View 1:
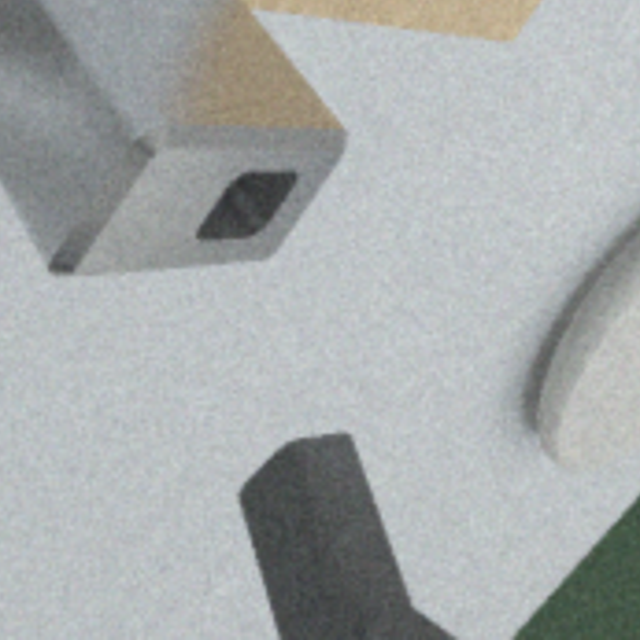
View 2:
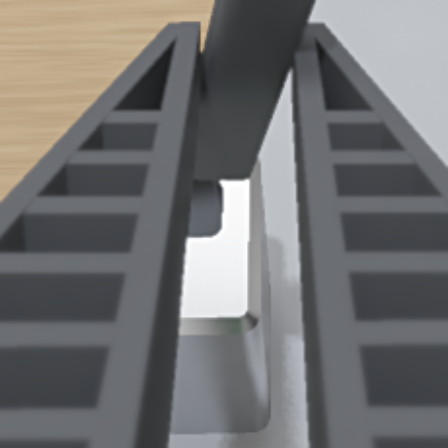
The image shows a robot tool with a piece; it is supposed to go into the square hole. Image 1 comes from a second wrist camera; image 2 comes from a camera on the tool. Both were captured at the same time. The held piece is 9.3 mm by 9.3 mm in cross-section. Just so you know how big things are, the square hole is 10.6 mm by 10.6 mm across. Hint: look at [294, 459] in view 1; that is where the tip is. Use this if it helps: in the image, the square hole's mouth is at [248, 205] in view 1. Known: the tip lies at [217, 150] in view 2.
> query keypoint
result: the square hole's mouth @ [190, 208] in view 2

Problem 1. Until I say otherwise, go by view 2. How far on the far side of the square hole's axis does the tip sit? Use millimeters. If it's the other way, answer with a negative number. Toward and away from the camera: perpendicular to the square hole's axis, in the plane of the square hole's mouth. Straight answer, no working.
-9

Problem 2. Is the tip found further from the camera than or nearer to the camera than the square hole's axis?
Nearer

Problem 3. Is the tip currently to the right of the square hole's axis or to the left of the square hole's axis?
Right

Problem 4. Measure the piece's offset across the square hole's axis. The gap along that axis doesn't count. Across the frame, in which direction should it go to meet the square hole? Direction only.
left

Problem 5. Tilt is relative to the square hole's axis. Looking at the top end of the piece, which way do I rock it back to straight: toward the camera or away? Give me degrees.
Away from the camera, 6.7°

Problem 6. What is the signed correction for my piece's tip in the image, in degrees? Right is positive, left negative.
10.5°

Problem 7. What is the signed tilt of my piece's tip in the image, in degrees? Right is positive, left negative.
-10.5°

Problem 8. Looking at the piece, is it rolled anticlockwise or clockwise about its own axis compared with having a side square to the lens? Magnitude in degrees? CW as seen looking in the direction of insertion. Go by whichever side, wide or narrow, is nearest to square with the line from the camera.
Anticlockwise, 13.7 degrees
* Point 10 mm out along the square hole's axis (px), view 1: [288, 261]
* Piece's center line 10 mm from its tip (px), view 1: [324, 552]
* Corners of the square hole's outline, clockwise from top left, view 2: [159, 179], [224, 178], [222, 237], [155, 239]
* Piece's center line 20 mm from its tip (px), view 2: [238, 80]
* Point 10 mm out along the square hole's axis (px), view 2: [185, 177]
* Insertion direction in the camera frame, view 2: [0.02, 0.62, 0.78]
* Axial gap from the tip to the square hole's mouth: 32 mm
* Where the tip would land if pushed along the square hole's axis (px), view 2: [231, 253]
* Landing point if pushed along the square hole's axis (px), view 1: [162, 252]
